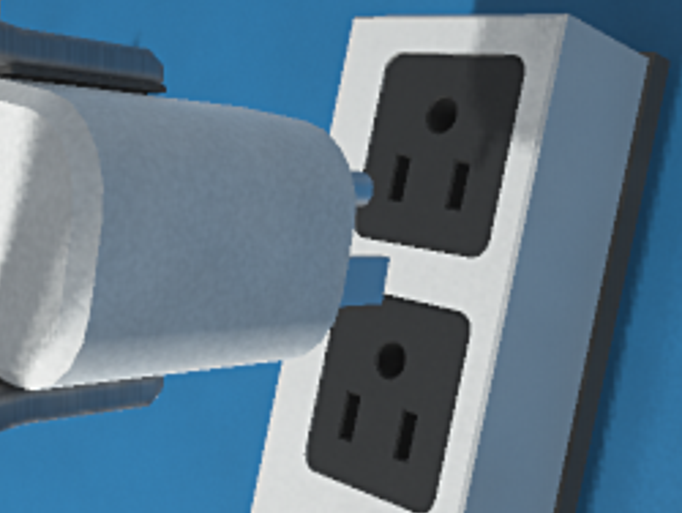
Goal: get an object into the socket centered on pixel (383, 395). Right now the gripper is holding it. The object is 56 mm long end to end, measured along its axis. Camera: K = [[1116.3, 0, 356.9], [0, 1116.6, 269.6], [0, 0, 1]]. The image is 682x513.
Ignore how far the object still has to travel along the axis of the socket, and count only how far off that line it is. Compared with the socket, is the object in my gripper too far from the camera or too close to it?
It's too close to the camera.
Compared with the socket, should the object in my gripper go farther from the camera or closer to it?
It should go farther from the camera.
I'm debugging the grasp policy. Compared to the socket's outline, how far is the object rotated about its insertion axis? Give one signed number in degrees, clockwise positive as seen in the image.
5°
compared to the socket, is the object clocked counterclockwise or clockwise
clockwise
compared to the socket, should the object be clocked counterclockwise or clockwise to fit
counterclockwise
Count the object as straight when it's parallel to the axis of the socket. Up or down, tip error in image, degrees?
Up 9°
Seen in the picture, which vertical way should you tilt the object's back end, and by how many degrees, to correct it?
Up, 9°
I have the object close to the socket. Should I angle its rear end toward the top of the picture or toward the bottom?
Top
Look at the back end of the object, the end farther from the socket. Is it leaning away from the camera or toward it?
Toward it
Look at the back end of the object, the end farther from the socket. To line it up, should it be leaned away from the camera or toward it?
Away
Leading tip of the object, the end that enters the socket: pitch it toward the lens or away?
Toward the lens
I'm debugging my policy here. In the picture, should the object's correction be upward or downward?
Downward
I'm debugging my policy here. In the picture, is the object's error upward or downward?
Upward
